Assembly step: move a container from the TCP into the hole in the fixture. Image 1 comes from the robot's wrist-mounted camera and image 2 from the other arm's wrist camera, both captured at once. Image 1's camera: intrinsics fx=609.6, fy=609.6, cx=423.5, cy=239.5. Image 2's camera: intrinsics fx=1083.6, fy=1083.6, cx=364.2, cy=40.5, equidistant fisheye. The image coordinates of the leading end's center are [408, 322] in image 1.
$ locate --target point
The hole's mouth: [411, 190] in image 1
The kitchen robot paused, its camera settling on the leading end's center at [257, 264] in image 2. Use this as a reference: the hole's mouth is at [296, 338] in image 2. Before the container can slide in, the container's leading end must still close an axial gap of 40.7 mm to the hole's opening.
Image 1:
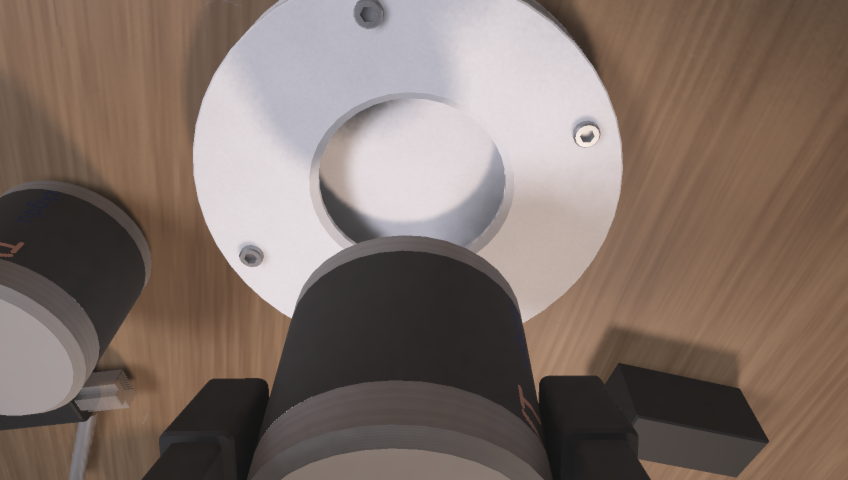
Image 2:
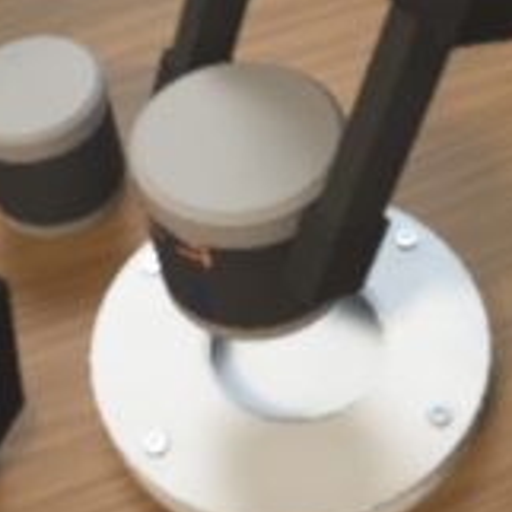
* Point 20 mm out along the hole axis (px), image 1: [409, 234]
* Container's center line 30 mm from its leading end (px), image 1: [403, 445]
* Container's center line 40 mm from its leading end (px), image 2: [240, 152]
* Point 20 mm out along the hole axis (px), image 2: [291, 297]
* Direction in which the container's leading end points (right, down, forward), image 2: [0.02, 0.74, 0.67]
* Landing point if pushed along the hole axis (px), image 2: [271, 353]
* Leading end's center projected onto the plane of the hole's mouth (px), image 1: [412, 217]

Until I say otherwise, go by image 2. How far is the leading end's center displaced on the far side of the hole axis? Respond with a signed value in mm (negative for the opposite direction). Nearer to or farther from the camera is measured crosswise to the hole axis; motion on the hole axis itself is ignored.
-4

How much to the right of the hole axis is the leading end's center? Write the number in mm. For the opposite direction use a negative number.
-7

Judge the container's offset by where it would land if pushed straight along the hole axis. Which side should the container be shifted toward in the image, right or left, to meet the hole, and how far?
Right, 7 mm
